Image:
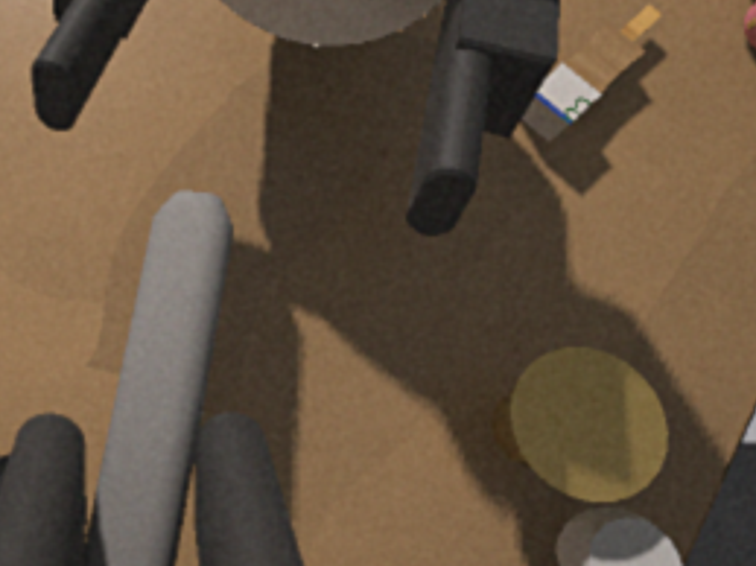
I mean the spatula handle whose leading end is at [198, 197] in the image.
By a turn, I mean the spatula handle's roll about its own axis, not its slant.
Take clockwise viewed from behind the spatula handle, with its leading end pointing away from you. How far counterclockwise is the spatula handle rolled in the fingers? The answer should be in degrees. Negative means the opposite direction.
15.9
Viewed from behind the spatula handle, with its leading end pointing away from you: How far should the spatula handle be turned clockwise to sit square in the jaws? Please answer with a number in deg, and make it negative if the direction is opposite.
15.9
